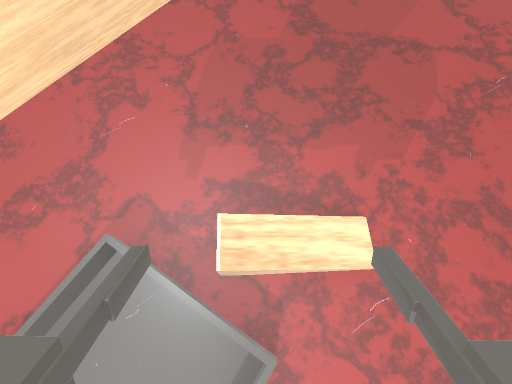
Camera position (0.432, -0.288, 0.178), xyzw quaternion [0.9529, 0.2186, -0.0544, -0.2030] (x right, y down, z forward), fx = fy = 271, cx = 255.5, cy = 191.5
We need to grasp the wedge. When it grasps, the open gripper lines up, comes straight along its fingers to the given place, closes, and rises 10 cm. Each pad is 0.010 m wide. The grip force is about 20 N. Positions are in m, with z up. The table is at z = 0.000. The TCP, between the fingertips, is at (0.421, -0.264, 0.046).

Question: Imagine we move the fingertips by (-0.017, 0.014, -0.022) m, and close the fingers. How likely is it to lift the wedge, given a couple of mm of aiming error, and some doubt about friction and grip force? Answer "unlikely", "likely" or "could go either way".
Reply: unlikely
